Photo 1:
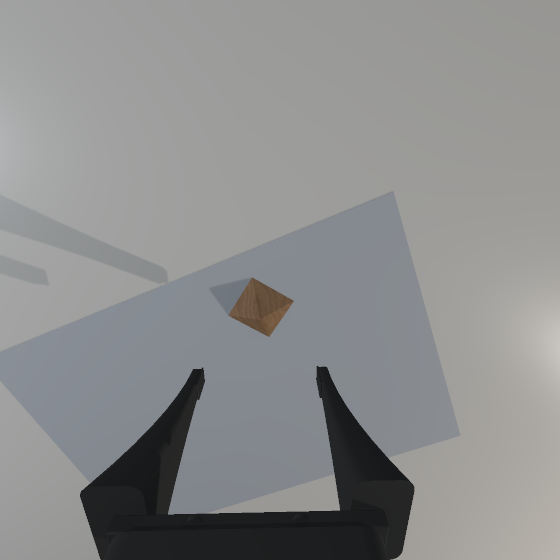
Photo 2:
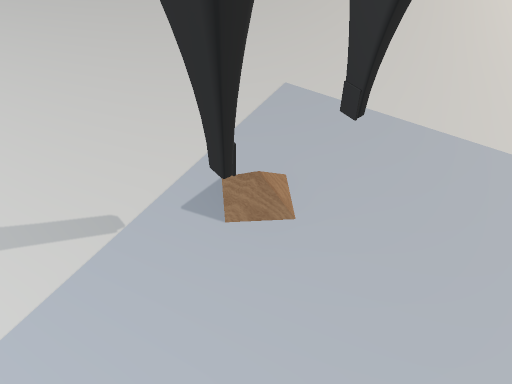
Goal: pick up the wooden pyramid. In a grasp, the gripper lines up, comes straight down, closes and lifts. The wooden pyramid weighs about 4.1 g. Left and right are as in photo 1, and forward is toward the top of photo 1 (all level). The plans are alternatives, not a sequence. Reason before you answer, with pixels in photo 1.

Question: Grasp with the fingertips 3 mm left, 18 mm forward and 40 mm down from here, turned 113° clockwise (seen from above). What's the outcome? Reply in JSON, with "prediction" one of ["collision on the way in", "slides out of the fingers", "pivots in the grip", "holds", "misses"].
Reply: Open fingertips: (242, 355) and (276, 274)
Their height above the table: 7 mm
Way in: clear.
The fingers overlap it by 9 mm from their tips.
They meet a corner or a slope.
That's too steep for friction to hold.
Answer: {"prediction": "slides out of the fingers"}

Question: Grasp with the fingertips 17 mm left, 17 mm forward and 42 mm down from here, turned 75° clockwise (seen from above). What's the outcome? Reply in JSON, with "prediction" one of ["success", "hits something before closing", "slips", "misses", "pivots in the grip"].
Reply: Open fingertips: (223, 273) and (252, 355)
Their height above the table: 4 mm
Way in: clear.
The fingers overlap it by 5 mm from their tips.
They meet a corner or a slope.
That's too steep for friction to hold.
Answer: {"prediction": "slips"}
